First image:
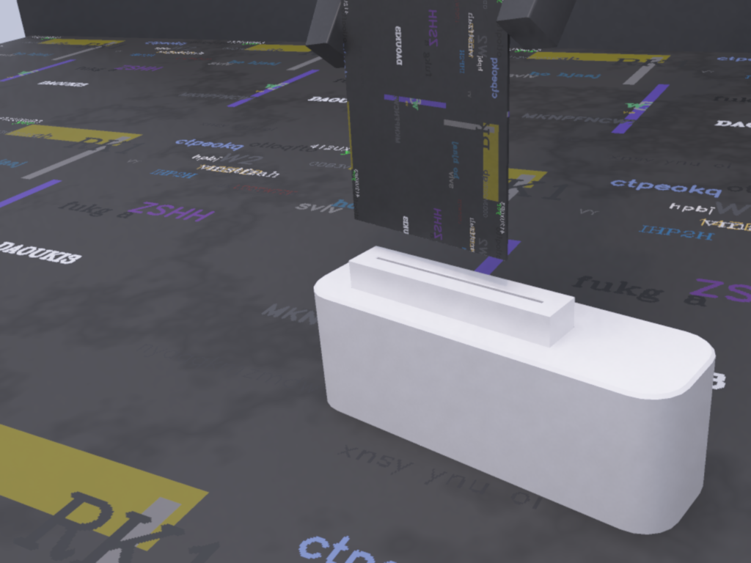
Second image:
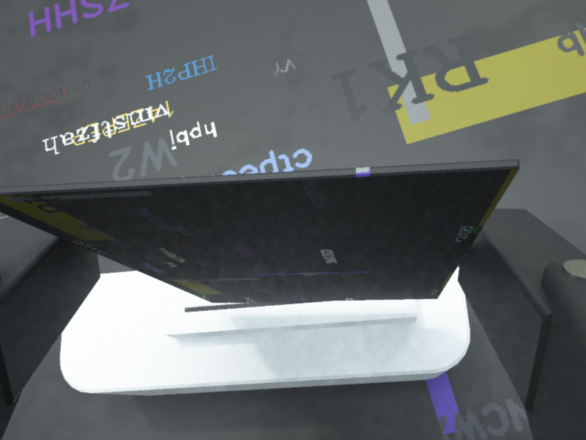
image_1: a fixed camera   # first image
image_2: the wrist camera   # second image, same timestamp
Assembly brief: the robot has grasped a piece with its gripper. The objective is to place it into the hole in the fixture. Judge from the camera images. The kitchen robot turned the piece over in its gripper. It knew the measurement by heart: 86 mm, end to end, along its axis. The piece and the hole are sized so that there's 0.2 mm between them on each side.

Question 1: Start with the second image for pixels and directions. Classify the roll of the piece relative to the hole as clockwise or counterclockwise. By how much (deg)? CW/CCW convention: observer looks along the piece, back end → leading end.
3° clockwise
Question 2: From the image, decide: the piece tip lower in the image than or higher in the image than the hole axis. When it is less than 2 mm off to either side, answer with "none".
none
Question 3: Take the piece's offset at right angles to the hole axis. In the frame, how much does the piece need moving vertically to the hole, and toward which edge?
1 mm, toward the top edge
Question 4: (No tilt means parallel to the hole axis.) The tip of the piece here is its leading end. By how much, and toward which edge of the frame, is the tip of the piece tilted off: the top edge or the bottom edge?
3° toward the top edge
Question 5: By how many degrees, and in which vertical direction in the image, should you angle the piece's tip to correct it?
3° down
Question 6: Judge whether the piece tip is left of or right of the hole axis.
right
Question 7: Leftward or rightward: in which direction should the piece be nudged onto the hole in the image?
Leftward
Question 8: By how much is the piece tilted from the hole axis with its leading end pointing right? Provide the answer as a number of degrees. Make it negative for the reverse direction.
0
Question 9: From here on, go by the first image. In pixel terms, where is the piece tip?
[425, 238]
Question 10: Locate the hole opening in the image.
[454, 277]
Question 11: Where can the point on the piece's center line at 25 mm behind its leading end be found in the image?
[423, 149]
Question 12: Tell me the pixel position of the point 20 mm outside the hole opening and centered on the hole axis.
[451, 208]
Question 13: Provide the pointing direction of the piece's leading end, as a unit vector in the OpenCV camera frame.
[0.05, 0.92, 0.40]
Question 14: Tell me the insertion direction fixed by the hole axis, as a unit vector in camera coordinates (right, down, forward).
[0.08, 0.90, 0.43]
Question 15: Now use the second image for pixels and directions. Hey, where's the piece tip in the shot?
[321, 299]
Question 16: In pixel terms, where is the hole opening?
[285, 302]
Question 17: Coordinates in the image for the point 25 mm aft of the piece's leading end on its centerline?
[307, 282]
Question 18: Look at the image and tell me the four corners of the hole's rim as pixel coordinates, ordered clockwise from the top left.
[188, 307], [387, 291], [388, 296], [188, 312]
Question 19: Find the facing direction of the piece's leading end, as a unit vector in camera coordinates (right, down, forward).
[0.16, 0.26, 0.95]
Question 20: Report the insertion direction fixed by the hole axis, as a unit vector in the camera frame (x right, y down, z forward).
[0.16, 0.30, 0.94]
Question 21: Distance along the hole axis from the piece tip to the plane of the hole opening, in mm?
9 mm
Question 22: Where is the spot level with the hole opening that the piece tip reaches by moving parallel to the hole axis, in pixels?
[325, 305]
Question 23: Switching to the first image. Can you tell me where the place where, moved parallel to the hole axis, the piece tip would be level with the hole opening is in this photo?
[427, 267]
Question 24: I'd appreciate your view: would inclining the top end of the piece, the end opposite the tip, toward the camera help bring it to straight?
Yes
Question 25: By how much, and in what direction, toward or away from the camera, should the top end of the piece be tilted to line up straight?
2° toward the camera
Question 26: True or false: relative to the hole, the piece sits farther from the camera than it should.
True
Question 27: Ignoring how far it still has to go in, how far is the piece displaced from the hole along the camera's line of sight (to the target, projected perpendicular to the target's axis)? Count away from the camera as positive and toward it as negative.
+8 mm
